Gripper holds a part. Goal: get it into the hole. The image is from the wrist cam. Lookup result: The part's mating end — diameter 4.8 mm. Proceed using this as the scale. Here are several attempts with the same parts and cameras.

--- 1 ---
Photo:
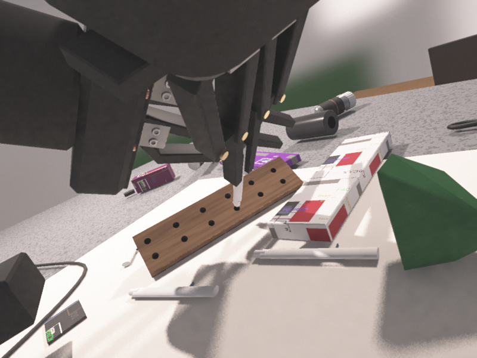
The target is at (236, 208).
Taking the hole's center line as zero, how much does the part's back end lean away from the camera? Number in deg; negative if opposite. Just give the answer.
0

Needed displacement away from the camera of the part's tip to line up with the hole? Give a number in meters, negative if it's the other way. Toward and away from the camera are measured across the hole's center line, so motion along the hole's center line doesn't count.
0.000

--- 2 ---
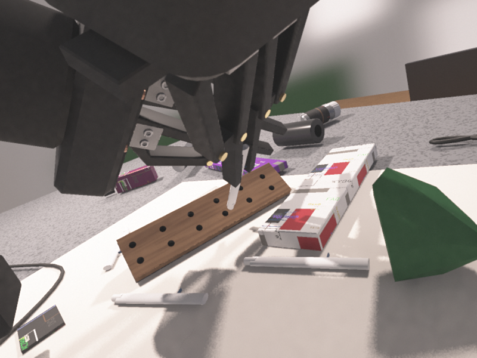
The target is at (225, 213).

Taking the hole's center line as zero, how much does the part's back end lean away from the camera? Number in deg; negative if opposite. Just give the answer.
2

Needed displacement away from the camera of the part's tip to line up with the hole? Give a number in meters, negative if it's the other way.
-0.002

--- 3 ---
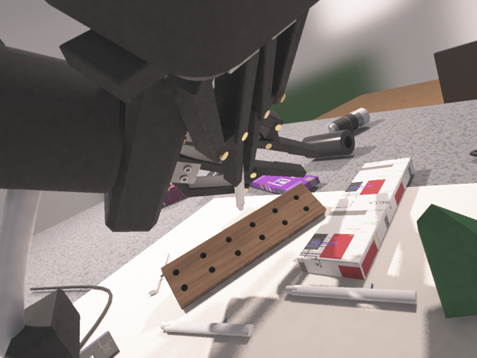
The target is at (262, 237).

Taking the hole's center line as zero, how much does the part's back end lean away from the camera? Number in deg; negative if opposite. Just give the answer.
3

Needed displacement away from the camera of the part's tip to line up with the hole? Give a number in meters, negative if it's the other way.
-0.012

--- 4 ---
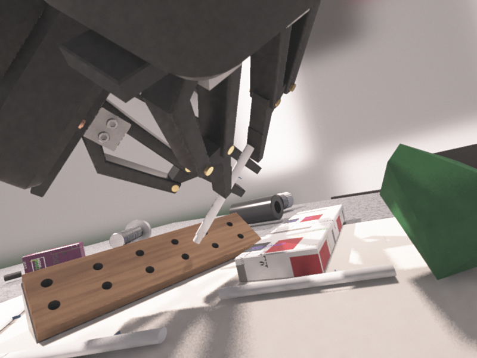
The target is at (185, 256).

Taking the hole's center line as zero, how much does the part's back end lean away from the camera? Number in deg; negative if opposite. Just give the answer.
28

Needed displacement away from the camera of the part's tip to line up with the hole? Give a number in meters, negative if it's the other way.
-0.010

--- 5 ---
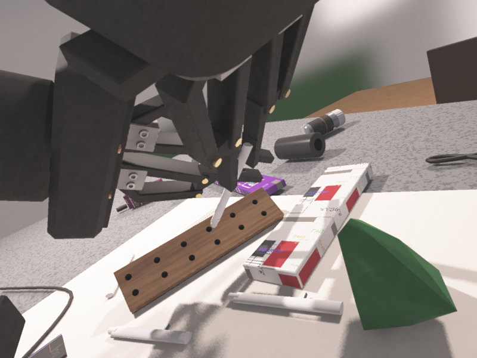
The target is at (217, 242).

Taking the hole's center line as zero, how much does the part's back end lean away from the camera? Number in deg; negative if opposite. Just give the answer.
20

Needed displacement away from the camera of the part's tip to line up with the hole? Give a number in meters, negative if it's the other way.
-0.001
